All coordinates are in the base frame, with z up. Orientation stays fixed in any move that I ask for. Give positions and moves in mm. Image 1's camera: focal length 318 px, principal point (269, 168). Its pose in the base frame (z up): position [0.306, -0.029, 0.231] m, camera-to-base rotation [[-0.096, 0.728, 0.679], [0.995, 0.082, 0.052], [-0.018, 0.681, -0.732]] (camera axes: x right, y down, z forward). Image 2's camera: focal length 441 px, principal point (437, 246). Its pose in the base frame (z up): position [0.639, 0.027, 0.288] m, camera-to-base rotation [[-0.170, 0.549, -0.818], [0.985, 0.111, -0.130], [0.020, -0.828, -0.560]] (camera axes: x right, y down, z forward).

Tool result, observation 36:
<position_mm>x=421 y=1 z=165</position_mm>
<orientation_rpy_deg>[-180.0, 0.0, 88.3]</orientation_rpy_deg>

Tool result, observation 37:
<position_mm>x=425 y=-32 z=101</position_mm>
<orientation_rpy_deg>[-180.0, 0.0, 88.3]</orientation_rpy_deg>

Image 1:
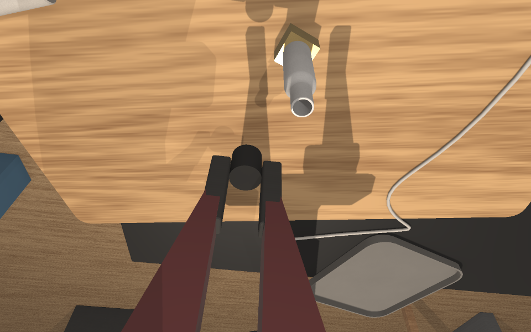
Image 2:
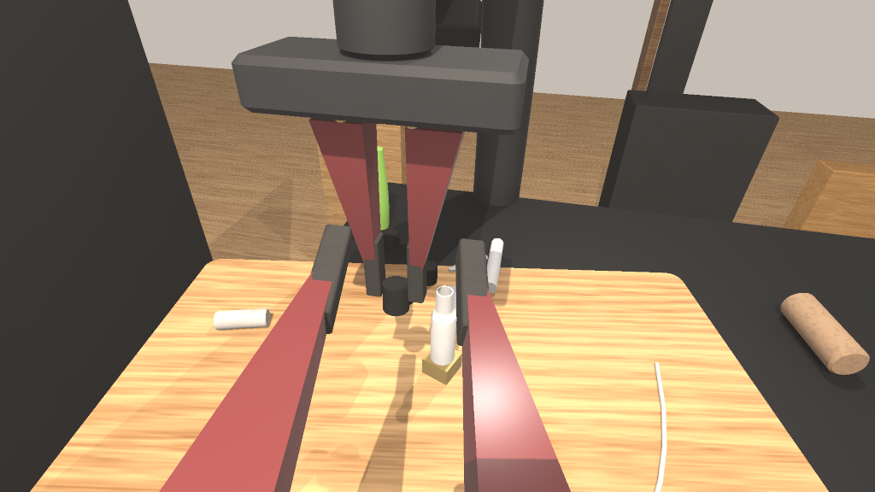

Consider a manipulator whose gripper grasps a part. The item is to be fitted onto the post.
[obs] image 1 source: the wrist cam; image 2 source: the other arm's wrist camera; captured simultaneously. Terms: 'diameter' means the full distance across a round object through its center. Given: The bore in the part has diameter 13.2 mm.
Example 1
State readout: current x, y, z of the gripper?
x=425 y=-32 z=101
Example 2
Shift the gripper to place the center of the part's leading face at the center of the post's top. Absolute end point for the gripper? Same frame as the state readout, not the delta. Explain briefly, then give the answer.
Now at x=425 y=-32 z=101
Move by x=-32 y=28 z=-7
x: 425 - 32 = 393
y: -32 + 28 = -4
z: 101 - 7 = 94
Answer: x=393 y=-4 z=94
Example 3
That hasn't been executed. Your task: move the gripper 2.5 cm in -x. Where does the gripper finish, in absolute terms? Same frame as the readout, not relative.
x=400 y=-32 z=101
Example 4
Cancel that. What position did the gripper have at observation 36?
x=421 y=1 z=165
